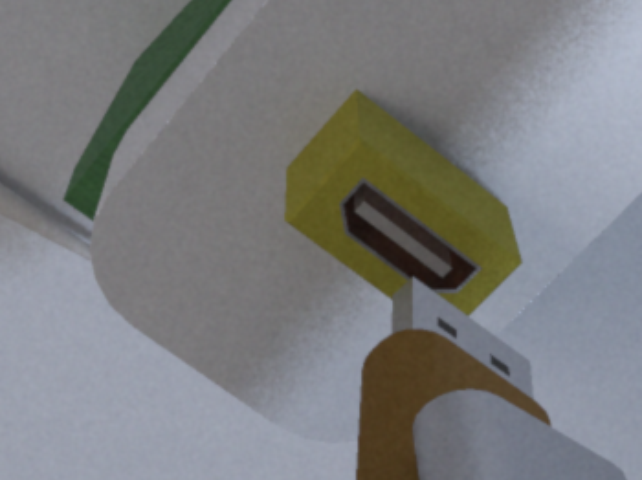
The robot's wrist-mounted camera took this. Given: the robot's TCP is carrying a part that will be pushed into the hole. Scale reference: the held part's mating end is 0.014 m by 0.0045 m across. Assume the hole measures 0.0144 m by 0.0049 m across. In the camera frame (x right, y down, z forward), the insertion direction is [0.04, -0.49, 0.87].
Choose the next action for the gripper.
Swing the part's back end 4.5° right and 6.6° towards the camera, pivoting on its tip. Shift the part 3 mm left and 4 mm towards the camera. Then slide it straight in.
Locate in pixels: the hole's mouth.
(404, 243)
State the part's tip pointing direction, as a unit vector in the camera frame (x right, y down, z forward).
[0.09, -0.59, 0.80]
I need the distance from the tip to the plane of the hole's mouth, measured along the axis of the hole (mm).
12 mm
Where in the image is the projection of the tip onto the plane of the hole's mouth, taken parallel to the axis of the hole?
(444, 270)
